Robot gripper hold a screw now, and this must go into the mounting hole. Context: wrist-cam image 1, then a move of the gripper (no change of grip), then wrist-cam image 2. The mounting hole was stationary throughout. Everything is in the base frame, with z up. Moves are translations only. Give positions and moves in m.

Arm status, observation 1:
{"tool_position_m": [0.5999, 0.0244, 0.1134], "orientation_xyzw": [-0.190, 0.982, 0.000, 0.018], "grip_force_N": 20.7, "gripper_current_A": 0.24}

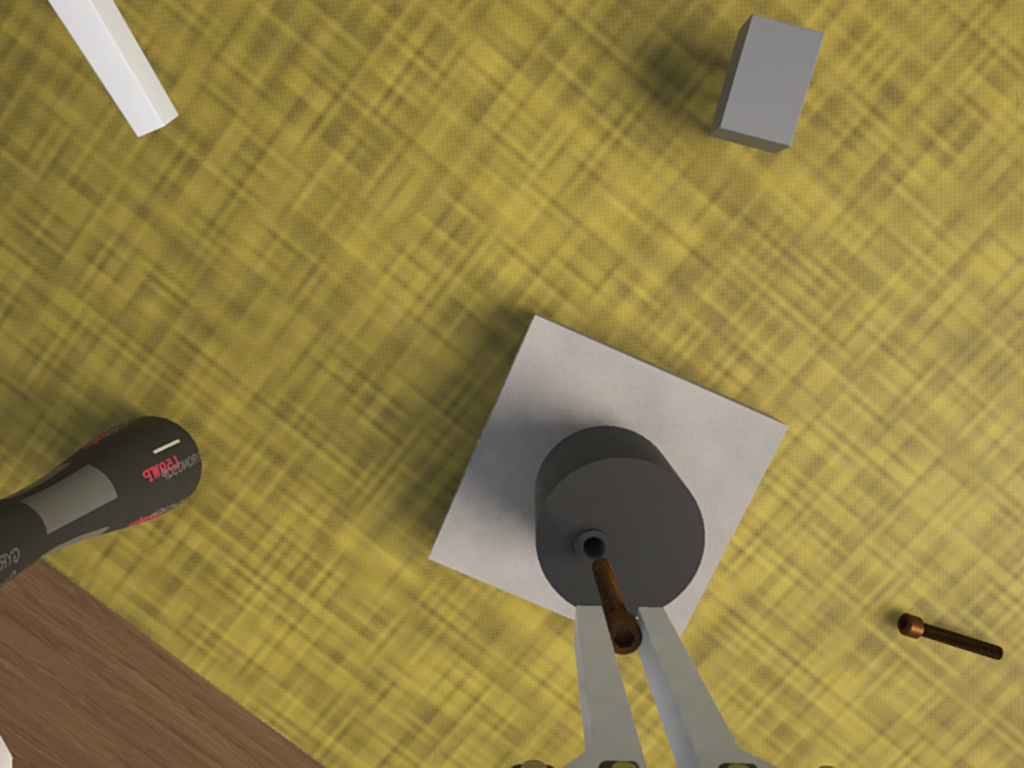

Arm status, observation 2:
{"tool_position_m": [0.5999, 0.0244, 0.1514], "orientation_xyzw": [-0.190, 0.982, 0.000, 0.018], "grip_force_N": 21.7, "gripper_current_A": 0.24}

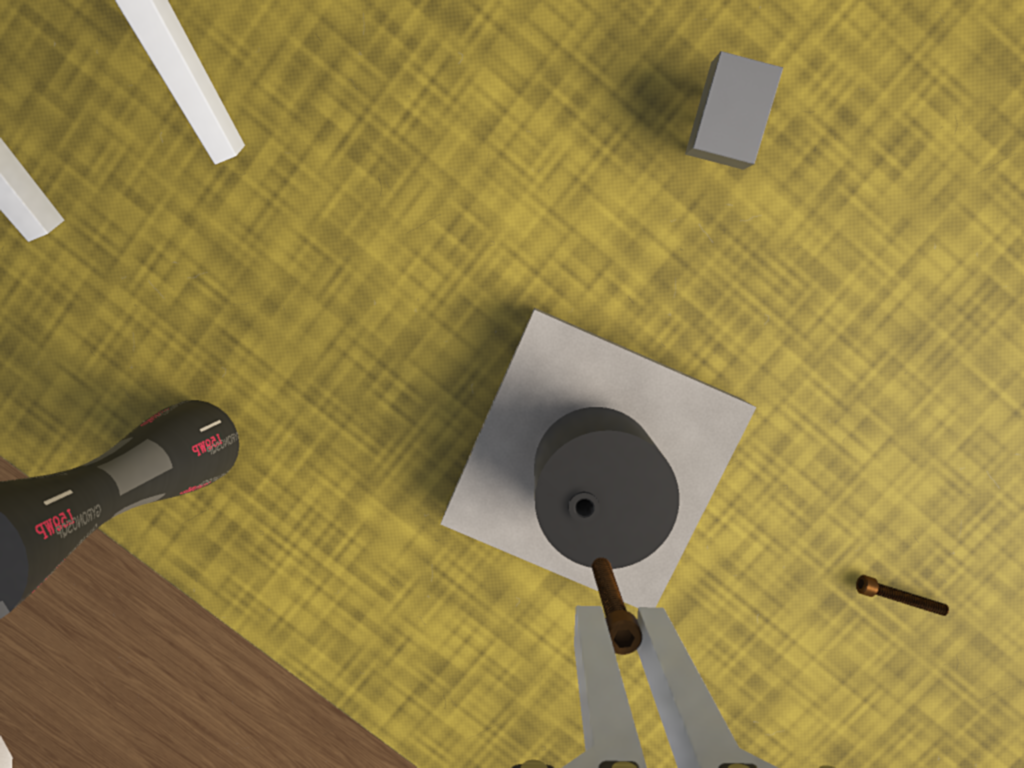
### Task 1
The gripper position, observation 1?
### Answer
[0.5999, 0.0244, 0.1134]
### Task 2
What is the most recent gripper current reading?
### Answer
0.24 A
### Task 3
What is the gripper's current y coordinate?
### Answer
0.0244 m
